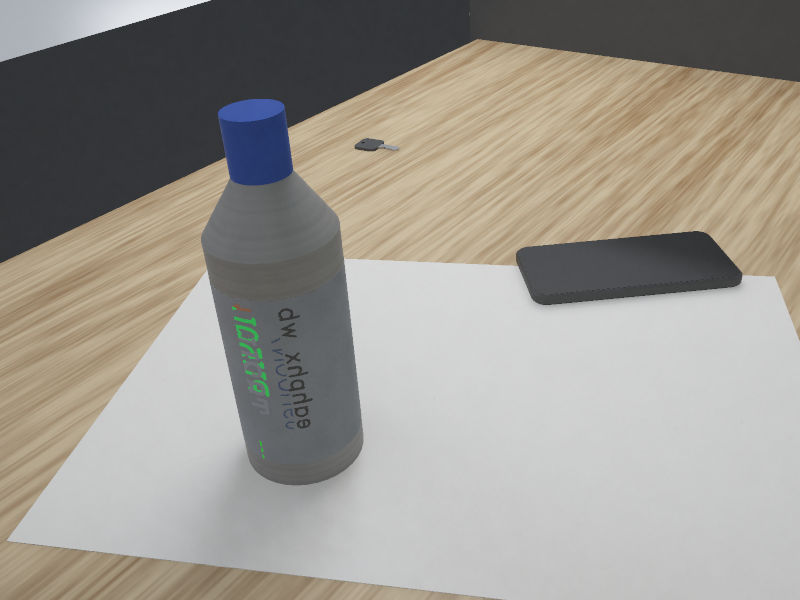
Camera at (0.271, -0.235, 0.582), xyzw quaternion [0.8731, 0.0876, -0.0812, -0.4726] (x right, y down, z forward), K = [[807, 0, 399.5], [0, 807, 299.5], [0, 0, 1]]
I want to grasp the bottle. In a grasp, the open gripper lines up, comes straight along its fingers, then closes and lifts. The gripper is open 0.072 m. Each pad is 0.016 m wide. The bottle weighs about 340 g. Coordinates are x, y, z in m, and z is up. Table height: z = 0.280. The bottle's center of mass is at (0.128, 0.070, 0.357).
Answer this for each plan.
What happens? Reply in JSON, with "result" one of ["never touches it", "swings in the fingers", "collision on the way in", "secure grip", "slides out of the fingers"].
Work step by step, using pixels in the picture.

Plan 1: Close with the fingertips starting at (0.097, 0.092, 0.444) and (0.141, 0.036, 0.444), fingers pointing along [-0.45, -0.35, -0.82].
Open fingertips: (216, 143) and (260, 200)
Their height above the table: 0.164 m
Way in: clear.
The fingers overlap it by 0.034 m from their tips.
Width at the pads: 0.027 m
Once gripped, the pads press on it head-on.
Weight: about 340 g
Center of mass: (286, 326)
The pads can hold that.
Answer: {"result": "secure grip"}
